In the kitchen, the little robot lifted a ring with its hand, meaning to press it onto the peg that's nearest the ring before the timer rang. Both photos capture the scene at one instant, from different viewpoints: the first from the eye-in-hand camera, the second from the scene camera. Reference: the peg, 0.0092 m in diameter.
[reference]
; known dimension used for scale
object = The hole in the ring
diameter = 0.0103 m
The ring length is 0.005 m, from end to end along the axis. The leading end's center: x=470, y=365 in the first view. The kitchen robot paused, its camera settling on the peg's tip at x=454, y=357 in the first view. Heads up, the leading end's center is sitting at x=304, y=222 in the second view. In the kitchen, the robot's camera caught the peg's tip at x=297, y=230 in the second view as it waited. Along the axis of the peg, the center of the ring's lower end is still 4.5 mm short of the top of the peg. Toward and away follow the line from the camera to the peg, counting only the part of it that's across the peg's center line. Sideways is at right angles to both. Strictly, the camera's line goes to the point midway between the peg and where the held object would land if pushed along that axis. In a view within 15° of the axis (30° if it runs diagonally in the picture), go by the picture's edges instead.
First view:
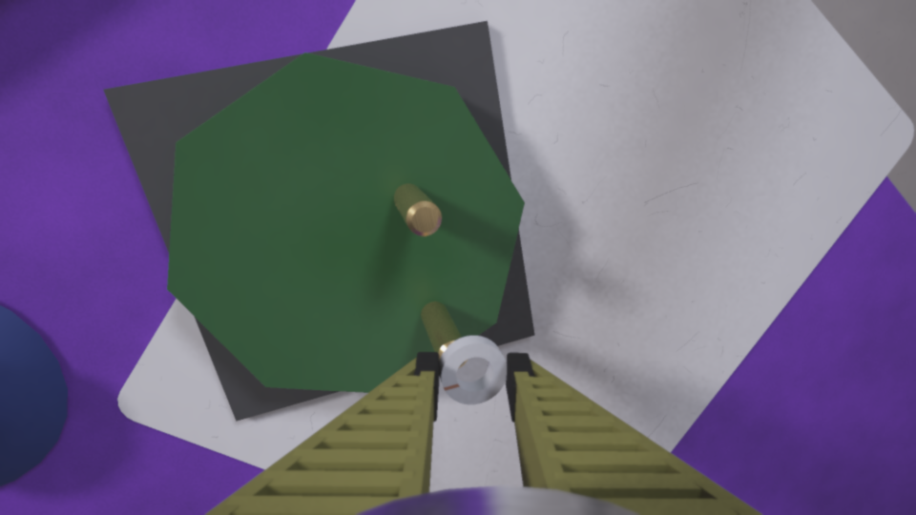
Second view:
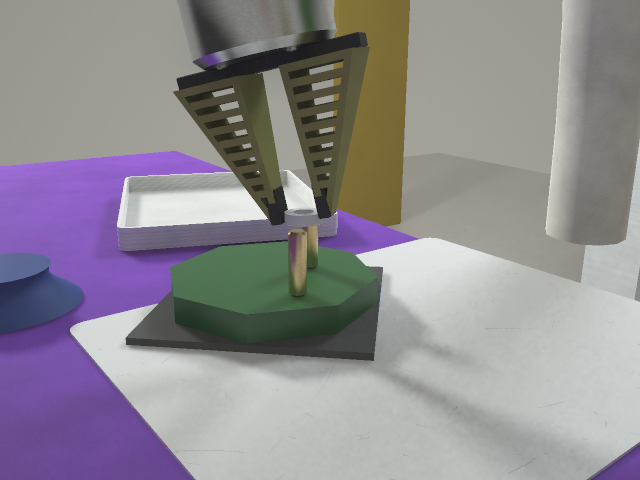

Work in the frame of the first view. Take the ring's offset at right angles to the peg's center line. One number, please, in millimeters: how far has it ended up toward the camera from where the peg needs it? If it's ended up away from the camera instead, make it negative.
-1.8 mm
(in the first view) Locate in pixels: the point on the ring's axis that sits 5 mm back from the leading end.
x=474, y=374
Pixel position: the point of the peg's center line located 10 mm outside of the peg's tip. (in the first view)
x=462, y=375
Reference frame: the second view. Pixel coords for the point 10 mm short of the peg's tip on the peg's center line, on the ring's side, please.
x=297, y=210
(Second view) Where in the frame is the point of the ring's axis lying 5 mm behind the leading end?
x=303, y=212
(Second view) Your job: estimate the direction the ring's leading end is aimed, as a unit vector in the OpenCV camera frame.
[0.02, 0.97, 0.26]
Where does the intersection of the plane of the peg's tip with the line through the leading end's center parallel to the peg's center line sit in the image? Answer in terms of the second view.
x=304, y=231
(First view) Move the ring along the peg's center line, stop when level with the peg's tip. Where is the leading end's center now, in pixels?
x=466, y=357
